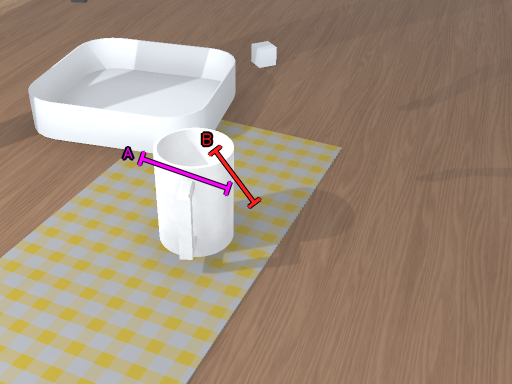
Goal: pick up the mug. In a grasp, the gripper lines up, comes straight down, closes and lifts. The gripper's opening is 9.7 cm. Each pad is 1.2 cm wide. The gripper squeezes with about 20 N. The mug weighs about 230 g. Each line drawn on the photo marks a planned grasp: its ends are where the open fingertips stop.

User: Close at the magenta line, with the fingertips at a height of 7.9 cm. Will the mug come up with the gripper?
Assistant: Yes.
